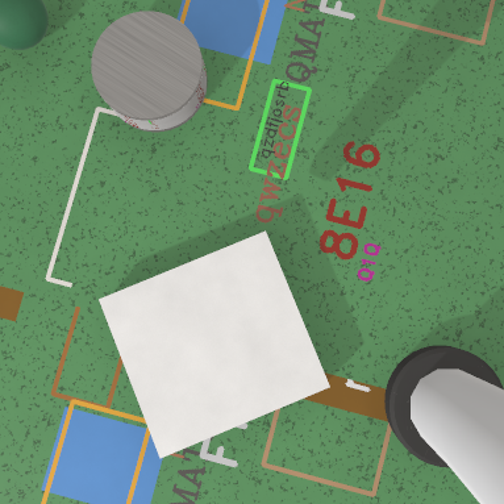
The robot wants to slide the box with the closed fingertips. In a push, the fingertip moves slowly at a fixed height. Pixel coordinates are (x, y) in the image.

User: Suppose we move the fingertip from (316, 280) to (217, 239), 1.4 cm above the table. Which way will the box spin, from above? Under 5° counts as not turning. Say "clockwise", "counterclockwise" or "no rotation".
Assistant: counterclockwise
